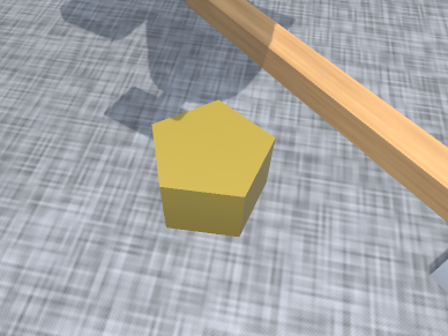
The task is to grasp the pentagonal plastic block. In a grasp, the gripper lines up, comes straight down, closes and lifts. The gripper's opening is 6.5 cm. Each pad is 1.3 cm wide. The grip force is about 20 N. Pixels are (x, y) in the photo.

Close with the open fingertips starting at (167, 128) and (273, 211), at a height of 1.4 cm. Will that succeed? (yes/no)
yes
